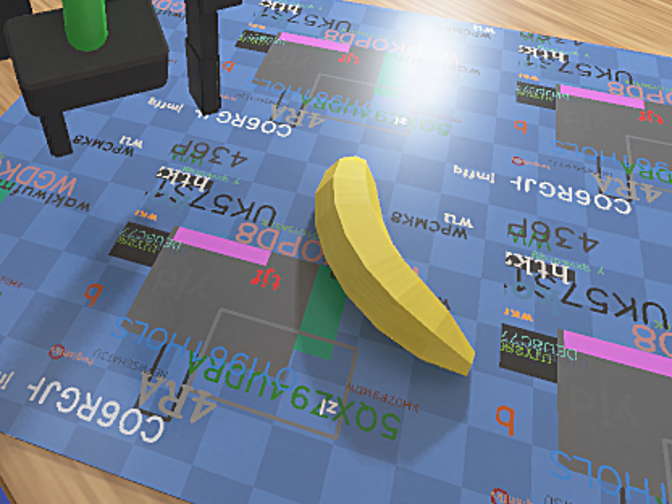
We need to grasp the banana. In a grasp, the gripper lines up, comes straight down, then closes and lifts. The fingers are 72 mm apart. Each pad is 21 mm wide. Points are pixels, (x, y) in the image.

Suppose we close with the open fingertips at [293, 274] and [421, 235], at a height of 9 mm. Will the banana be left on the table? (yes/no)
no
